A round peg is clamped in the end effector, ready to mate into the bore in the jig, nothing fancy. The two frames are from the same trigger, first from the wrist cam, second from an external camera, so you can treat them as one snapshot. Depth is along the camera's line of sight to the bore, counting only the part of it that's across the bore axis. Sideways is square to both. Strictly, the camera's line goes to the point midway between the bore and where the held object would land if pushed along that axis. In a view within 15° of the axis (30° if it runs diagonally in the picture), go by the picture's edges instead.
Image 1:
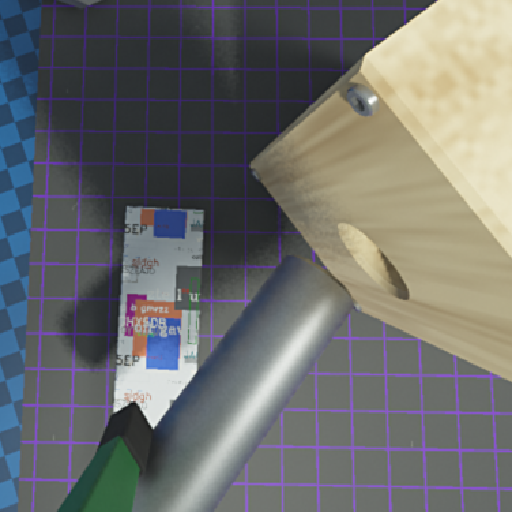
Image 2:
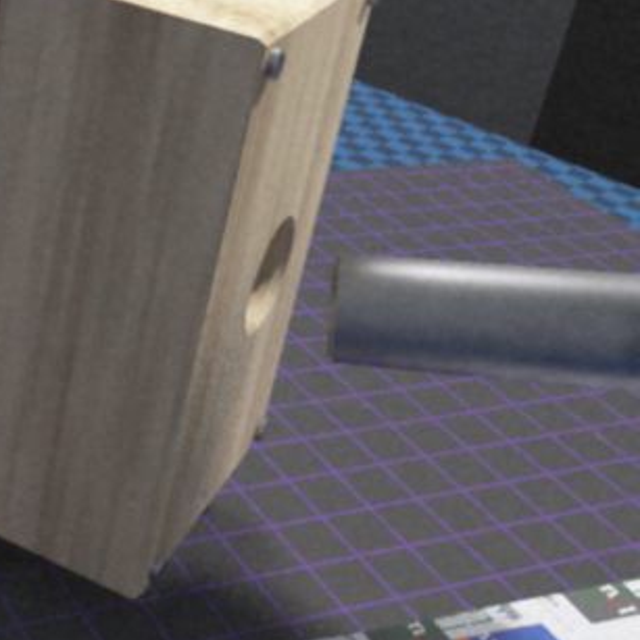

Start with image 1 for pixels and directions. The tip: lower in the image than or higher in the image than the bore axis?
Higher
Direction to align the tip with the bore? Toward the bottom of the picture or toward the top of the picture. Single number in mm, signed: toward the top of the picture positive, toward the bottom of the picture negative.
-4.6
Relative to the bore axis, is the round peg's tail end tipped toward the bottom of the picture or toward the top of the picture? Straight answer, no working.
Down
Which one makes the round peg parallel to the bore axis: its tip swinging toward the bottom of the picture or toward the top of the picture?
Down
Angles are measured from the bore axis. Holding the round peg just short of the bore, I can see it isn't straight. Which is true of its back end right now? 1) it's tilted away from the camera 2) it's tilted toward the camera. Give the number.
2
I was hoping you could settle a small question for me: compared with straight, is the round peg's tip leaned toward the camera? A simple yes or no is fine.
No
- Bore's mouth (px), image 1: (371, 260)
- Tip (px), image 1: (319, 278)
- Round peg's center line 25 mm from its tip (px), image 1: (267, 350)
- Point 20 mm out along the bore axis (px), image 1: (315, 303)
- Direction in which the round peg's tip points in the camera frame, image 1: [0.65, -0.72, 0.26]
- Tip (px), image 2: (331, 307)
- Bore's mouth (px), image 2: (270, 275)
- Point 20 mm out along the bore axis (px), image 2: (362, 307)
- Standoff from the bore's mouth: 14.8 mm
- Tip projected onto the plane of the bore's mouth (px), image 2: (263, 283)
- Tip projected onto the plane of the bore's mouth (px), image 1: (360, 247)
